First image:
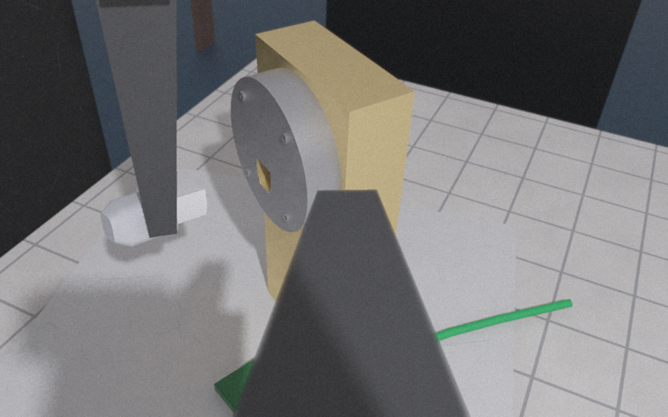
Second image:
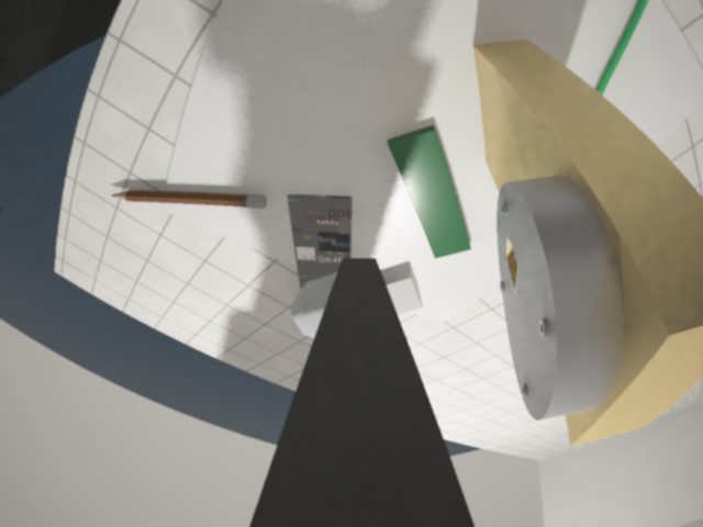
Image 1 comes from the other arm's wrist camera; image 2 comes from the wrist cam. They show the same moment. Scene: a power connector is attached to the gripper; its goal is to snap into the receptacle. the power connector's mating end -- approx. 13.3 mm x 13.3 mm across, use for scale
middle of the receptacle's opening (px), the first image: (264, 176)
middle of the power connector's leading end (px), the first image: (200, 198)
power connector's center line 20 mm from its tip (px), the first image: (160, 210)
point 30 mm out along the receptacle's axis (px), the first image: (207, 196)
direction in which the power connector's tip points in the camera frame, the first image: [0.77, -0.29, 0.57]
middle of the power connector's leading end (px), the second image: (415, 281)
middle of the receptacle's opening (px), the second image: (511, 262)
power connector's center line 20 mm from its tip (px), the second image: (361, 297)
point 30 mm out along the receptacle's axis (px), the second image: (425, 275)
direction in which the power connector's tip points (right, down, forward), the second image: [0.92, -0.30, -0.24]
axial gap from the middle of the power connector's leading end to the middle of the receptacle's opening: 33.8 mm
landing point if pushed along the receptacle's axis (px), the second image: (512, 266)
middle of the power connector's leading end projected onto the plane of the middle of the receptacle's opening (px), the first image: (264, 176)

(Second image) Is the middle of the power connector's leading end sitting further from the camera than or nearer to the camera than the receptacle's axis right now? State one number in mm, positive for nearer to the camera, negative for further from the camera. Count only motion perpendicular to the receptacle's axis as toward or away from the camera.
-0.1

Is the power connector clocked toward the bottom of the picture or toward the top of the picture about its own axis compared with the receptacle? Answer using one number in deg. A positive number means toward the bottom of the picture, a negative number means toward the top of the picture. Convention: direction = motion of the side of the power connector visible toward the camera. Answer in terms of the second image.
-14

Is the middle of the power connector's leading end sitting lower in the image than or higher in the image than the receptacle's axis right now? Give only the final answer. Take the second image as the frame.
lower

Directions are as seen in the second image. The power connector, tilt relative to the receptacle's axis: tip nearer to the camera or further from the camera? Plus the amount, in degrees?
1 deg nearer
